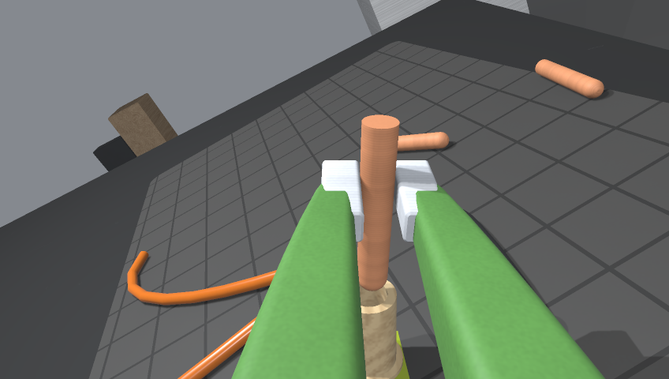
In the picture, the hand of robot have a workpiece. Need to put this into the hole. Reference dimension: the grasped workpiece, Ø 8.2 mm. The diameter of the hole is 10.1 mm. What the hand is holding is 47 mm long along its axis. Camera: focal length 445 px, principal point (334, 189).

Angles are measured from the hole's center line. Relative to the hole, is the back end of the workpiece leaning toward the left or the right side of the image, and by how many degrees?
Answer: Toward the right side, 4 degrees
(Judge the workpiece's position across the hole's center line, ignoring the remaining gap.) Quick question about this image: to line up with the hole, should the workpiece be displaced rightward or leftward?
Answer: It should be displaced leftward.
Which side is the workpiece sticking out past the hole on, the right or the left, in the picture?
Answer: right
